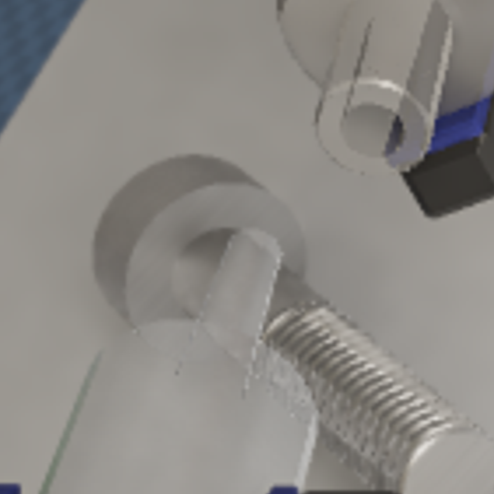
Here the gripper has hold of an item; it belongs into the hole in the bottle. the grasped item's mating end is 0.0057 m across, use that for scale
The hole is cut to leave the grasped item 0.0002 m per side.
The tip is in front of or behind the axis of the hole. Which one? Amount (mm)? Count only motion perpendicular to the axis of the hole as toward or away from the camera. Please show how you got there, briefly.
Tip at (254, 250), hole at (372, 130)
Gap along the axis ≈ 23.6 mm
Pushed straight in, it lands at (299, 104)
Its miss has a component of 5.3 px toward the viewer
Scale that way ≈ 8.71 px/mm
Offset = 5.3 / 8.71 = 0.6 mm
=> 0.6 mm in front

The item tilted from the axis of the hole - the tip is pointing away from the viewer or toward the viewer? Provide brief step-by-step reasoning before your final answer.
Tip at (254, 250)
20 mm back along its center line: (203, 404)
If it were straight, that would be at (209, 398)
The difference has a component of 7.0 px away from the viewer
At about 9.47 px/mm, that's 7.0 / 9.47 = 0.7 mm
Its tail end leans asin(0.7 / 20) = 2° that way, so its tip points toward the viewer
=> toward
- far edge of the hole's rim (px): (365, 155)
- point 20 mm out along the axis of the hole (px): (341, 253)
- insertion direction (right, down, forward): [0.01, -0.60, 0.80]
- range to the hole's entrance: 21.5 cm
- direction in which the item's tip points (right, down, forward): [0.03, -0.62, 0.78]
